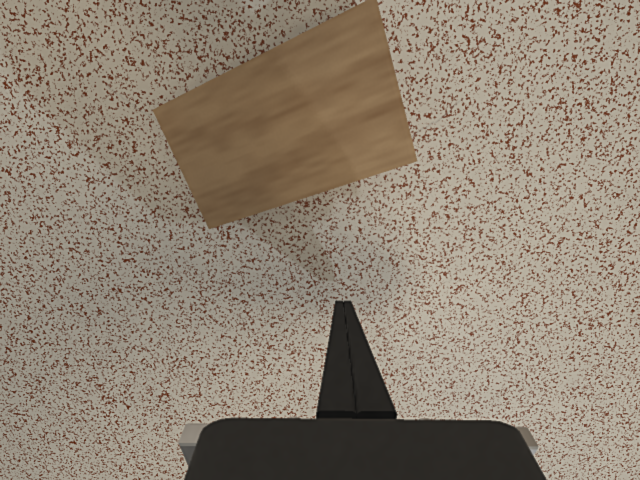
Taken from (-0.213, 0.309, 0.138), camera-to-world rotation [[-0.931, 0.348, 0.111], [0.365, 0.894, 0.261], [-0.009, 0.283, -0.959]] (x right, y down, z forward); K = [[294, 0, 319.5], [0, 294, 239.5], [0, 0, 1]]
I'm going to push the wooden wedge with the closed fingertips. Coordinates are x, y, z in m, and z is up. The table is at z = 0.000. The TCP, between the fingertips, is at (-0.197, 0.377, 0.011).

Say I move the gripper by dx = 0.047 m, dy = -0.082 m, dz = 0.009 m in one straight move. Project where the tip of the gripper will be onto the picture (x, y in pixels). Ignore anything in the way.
(162, 182)

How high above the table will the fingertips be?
0.020 m

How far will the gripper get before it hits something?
All the way

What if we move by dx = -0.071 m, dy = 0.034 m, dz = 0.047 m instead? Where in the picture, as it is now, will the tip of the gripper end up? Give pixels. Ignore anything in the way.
(590, 390)

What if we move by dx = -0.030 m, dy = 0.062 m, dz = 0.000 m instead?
(437, 385)
